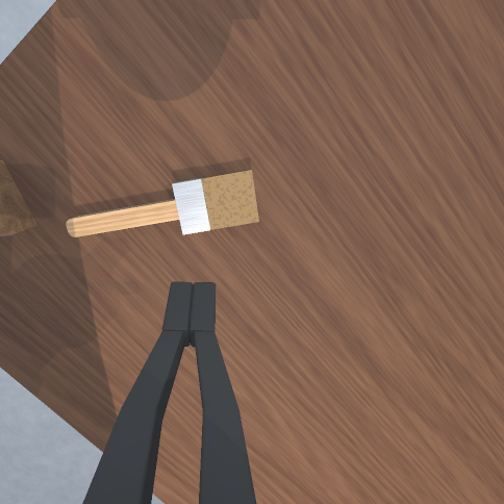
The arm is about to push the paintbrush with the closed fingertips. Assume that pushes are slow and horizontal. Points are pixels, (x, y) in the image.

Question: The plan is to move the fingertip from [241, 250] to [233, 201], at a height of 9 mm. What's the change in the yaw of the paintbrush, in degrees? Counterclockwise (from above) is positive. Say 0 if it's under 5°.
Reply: 16
